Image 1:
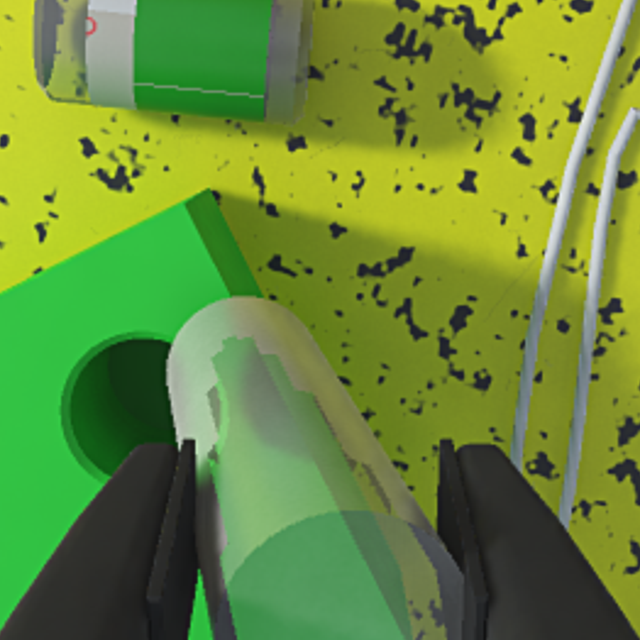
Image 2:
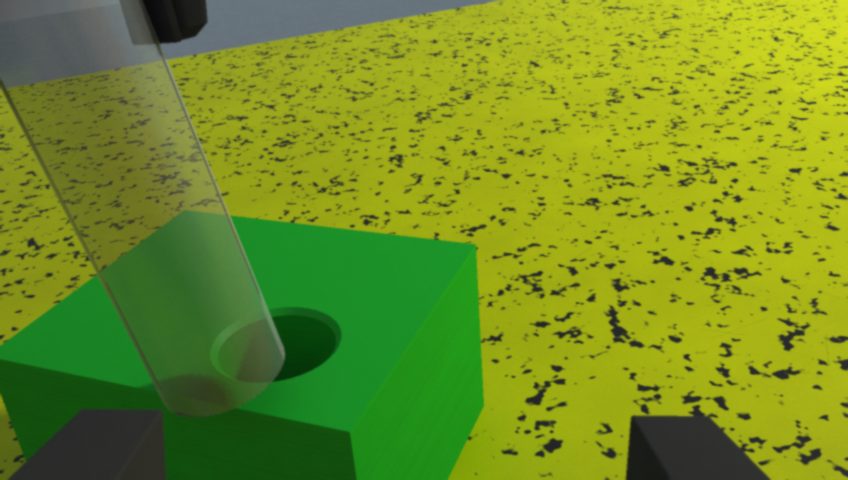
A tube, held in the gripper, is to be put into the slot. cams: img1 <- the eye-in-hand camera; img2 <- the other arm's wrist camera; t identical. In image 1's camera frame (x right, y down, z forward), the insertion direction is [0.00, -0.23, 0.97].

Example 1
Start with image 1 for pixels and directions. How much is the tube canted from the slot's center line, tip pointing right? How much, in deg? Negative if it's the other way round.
-9
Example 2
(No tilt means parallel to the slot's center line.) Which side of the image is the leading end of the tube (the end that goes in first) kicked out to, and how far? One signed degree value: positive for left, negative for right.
9°
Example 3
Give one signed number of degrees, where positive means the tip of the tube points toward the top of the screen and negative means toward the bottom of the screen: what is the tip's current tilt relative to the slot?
4
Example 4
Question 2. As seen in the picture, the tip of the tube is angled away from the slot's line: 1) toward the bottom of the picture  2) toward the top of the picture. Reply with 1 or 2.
2
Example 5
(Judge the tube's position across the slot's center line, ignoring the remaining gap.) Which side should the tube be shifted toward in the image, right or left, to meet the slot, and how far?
Left, 17.1 mm
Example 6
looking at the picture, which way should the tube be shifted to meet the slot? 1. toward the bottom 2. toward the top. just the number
1
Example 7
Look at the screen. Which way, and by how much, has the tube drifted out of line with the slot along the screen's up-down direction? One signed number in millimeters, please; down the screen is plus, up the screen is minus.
-8.6 mm
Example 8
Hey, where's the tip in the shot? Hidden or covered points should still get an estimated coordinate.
[243, 370]
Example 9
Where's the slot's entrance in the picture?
[144, 414]
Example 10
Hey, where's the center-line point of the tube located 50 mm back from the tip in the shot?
[281, 469]
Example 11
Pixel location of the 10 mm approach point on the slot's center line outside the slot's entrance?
[136, 428]
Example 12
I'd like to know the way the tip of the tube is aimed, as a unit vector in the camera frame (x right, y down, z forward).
[-0.15, -0.30, 0.94]
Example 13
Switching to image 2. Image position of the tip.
[225, 376]
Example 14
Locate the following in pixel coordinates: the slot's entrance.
[276, 342]
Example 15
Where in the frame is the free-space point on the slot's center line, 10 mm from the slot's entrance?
[269, 303]
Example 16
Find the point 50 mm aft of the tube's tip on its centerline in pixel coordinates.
[122, 153]
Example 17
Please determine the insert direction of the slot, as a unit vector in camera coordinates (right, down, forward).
[0.07, 0.88, 0.47]
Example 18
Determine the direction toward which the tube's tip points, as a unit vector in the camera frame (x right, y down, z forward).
[0.23, 0.84, 0.50]
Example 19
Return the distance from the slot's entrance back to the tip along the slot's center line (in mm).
4.8 mm
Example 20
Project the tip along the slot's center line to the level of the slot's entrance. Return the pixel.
[229, 395]
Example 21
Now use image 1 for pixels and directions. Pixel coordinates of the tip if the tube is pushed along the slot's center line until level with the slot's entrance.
[244, 364]
